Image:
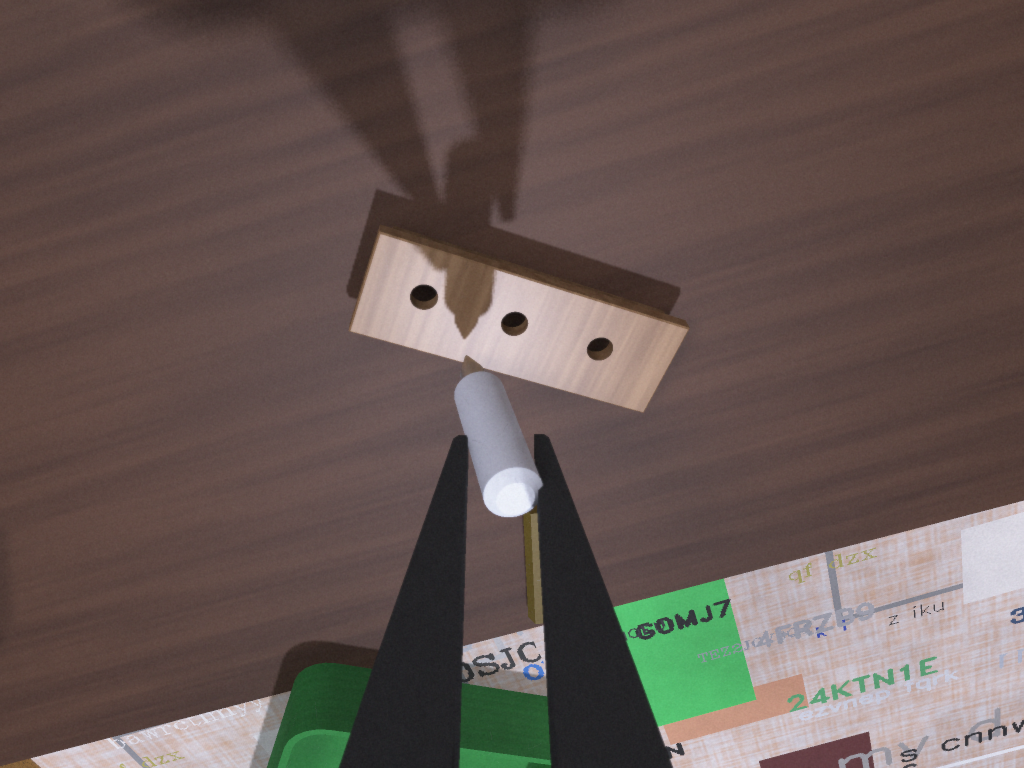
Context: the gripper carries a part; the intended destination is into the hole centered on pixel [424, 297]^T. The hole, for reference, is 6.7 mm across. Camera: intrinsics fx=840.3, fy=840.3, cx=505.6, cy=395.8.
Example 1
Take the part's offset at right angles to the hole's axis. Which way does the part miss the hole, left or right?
right

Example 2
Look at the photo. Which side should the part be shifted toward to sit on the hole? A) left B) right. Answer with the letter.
A

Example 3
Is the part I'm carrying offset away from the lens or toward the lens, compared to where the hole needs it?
It's offset away from the lens.

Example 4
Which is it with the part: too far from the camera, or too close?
Too far from the camera, 14 mm.

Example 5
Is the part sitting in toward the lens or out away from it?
out

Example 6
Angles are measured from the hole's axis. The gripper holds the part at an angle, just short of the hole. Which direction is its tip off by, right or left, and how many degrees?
Left, 7 degrees

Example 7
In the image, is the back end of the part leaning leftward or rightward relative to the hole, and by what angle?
Rightward, 7°

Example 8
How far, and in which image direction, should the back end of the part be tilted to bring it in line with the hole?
7° to the left

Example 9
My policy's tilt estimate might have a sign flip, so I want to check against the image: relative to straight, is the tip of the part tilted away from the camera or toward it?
The tip is tilted away from the camera.

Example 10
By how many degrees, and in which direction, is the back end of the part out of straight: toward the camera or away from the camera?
3°, toward the camera

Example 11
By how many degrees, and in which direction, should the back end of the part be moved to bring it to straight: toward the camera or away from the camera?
3°, away from the camera
